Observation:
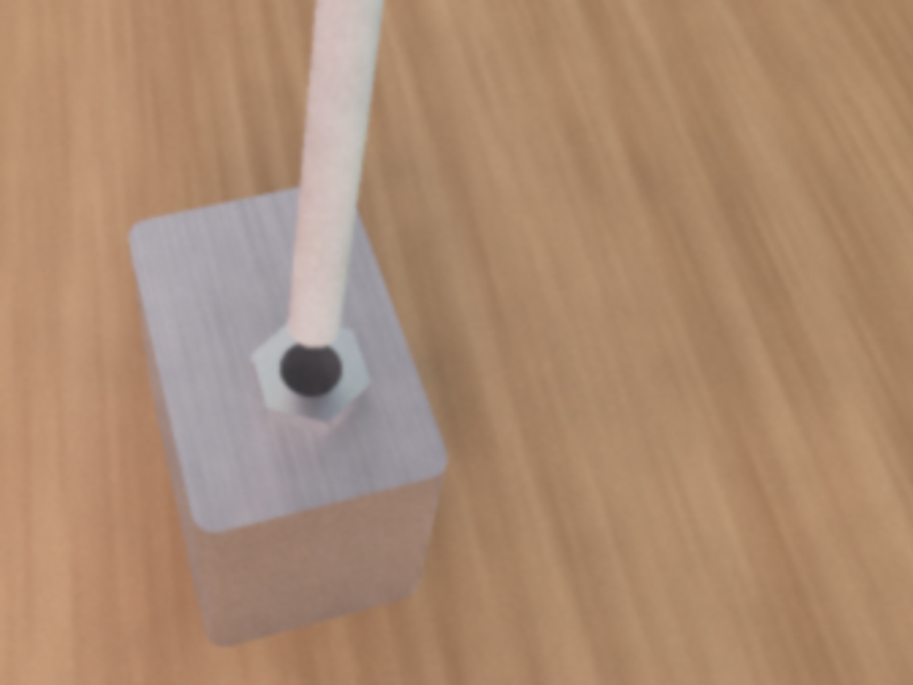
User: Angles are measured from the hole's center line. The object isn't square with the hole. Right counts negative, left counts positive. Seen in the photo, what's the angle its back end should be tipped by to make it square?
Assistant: 2.2°
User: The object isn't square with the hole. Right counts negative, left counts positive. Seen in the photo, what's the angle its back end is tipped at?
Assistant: -2.2°
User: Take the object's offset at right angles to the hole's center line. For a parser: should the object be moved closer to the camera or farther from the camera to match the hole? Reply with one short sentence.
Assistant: It should be moved closer to the camera.
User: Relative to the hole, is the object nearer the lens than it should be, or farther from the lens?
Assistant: Farther
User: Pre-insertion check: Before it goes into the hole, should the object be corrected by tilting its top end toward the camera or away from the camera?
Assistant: Its top end should be tilted 5.7° toward the camera.
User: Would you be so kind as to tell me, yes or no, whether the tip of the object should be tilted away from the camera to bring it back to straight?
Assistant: Yes
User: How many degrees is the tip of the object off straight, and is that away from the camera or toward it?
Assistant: 5.7°, toward the camera
